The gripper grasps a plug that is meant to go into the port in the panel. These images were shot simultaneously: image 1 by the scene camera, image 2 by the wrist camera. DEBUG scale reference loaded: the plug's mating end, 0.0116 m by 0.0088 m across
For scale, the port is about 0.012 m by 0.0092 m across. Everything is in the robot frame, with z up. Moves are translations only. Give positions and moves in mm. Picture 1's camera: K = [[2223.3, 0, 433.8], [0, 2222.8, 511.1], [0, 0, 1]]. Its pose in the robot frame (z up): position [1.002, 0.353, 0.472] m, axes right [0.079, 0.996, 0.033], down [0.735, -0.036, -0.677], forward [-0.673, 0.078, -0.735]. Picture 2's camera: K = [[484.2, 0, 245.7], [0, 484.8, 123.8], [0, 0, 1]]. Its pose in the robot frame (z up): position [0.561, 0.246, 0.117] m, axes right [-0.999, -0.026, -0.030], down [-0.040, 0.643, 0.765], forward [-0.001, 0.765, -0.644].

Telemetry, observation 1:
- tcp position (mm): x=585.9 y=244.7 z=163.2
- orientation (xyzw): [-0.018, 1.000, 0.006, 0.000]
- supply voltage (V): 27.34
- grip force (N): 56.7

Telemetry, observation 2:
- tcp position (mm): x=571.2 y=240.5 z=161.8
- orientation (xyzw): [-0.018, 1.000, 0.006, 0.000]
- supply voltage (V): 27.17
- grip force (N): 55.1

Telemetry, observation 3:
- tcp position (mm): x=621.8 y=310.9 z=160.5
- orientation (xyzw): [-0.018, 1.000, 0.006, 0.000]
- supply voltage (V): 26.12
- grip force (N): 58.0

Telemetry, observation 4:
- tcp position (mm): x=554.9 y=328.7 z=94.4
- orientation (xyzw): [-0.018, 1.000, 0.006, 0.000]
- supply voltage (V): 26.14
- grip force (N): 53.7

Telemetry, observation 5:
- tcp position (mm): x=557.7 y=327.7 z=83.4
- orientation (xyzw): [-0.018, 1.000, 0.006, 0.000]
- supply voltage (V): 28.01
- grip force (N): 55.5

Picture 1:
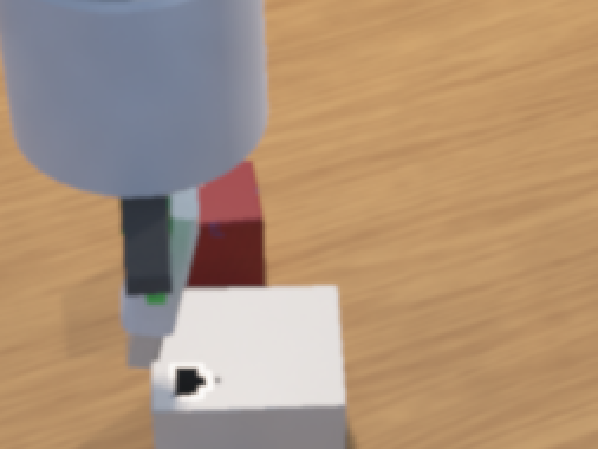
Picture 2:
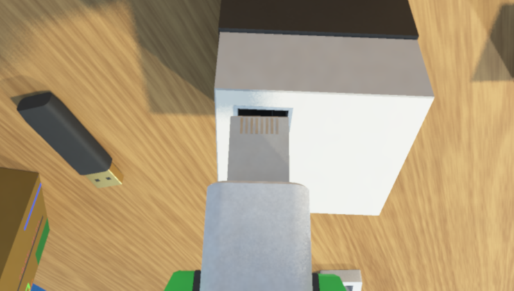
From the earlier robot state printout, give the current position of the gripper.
x=557.7 y=327.7 z=83.4

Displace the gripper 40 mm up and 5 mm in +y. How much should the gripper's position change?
x=0.0 y=5.0 z=40.0

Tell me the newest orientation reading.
[-0.018, 1.000, 0.006, 0.000]
